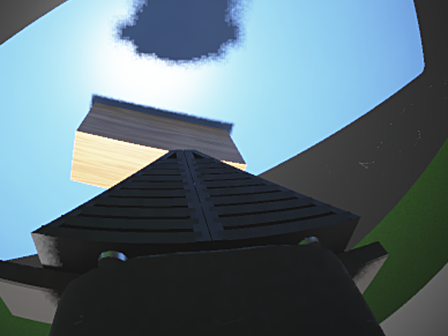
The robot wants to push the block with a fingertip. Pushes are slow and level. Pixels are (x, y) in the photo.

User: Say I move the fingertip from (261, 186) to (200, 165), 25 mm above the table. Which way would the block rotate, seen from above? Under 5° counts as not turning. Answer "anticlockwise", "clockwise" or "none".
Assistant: none
